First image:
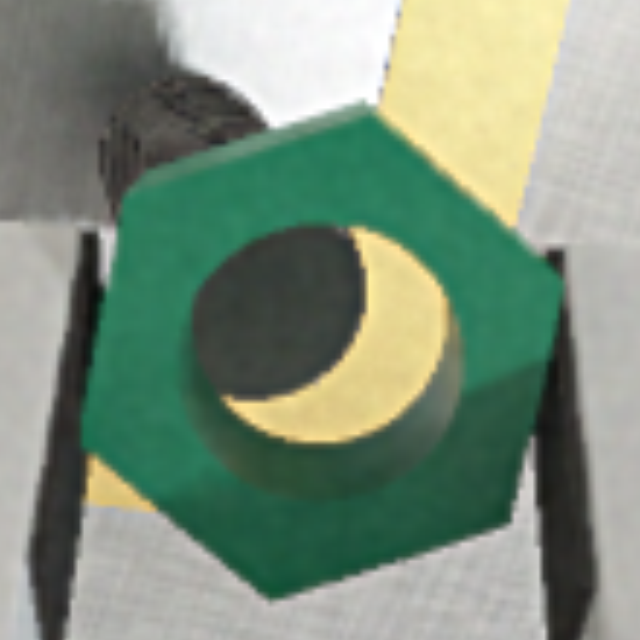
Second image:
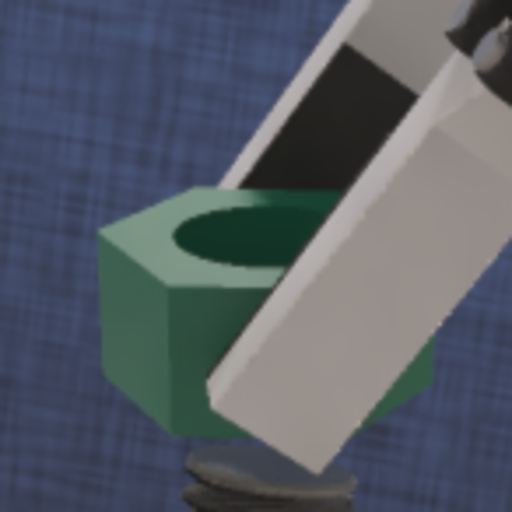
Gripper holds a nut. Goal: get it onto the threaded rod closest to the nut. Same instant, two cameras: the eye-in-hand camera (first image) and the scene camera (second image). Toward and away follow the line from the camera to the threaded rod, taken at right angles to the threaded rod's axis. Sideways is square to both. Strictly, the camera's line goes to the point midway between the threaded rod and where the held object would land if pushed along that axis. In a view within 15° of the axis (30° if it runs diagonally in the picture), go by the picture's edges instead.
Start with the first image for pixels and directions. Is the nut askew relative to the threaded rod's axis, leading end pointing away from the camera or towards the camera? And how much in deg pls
Away, 14.4°
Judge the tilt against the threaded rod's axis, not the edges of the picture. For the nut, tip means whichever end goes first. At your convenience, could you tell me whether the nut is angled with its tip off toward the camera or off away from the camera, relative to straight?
Away
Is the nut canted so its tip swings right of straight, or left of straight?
Right
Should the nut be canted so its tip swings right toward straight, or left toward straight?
Left
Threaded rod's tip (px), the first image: [260, 301]
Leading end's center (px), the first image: [319, 320]
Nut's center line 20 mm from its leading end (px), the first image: [319, 364]
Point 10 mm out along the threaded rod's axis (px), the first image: [278, 336]
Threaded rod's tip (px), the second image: [273, 464]
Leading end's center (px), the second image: [267, 380]
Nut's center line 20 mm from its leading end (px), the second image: [267, 238]
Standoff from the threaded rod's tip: 11 mm
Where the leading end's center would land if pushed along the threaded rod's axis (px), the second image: [256, 456]
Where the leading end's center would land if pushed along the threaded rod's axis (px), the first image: [297, 284]
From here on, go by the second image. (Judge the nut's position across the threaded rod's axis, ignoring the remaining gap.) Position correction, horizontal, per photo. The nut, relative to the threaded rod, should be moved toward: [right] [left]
Right
